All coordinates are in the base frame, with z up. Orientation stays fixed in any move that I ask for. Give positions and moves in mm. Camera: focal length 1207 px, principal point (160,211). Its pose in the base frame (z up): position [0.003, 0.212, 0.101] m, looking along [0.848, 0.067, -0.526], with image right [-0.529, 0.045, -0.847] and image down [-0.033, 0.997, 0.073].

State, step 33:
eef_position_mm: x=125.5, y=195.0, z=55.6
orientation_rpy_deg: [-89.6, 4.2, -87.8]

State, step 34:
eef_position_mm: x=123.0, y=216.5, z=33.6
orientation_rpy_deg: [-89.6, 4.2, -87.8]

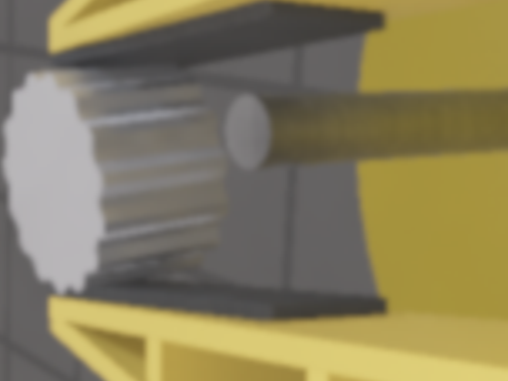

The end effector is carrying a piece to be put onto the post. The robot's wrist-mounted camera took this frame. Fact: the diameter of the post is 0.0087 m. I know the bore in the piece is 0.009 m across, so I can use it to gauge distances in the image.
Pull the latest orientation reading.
[-89.6, 4.2, -87.8]
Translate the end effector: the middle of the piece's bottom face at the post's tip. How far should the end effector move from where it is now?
x=-1.3, y=-3.5, z=-10.1
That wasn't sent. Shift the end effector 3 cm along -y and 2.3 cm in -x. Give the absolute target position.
x=100.0, y=186.5, z=33.6
